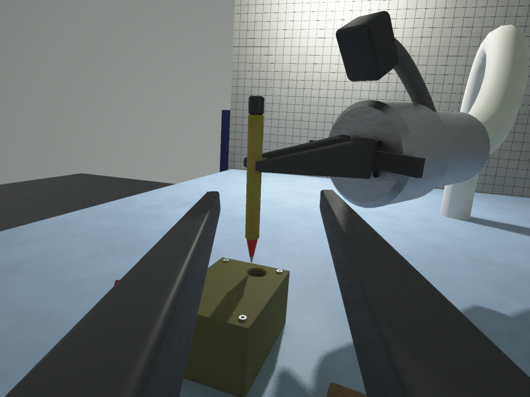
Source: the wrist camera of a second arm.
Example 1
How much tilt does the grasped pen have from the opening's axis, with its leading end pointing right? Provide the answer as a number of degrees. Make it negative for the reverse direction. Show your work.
Leading end at [251, 262]
50 mm back along its center line: [253, 187]
If it were straight, that would be at [255, 186]
The difference has a component of 1.9 px left
At about 1.63 px/mm, that's 1.9 / 1.63 = 1.2 mm
Its back end leans asin(1.2 / 50) = 1° that way, so its leading end points right
Answer: 1

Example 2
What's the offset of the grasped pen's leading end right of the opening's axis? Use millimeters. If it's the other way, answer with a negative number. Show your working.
Leading end at [251, 262], opening at [256, 272]
Gap along the axis ≈ 6.0 mm
Pushed straight in, it lands at [250, 270]
Its miss has a component of 5.9 px left
Scale that way ≈ 1.54 px/mm
Offset = 5.9 / 1.54 = 3.8 mm
Answer: -3.8

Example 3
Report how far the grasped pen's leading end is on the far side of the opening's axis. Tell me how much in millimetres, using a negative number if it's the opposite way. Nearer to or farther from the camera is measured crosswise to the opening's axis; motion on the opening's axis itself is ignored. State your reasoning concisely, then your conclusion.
Leading end at [251, 262], opening at [256, 272]
Gap along the axis ≈ 6.0 mm
Pushed straight in, it lands at [250, 270]
Its miss has a component of 0.9 px away from the camera
Scale that way ≈ 0.65 px/mm
Offset = 0.9 / 0.65 = 1.4 mm
Answer: 1.4
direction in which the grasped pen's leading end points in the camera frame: [-0.04, 0.96, 0.27]
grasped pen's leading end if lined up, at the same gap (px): [257, 263]
